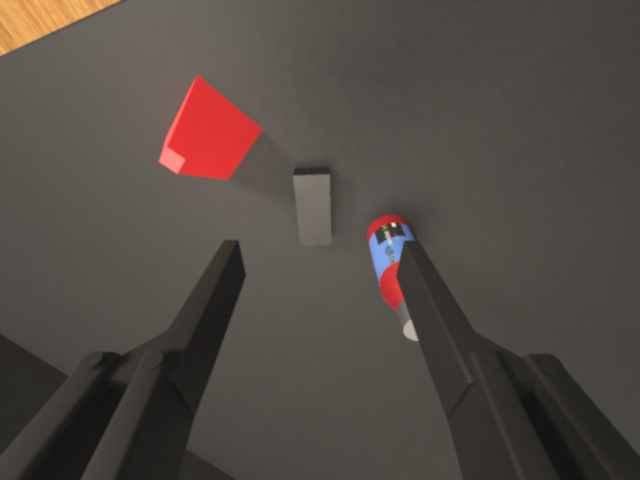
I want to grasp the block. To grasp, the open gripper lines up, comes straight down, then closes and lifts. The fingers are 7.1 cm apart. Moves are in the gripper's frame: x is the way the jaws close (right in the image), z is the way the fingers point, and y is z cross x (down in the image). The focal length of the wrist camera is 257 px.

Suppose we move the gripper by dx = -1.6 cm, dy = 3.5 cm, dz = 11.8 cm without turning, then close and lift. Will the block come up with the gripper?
Yes
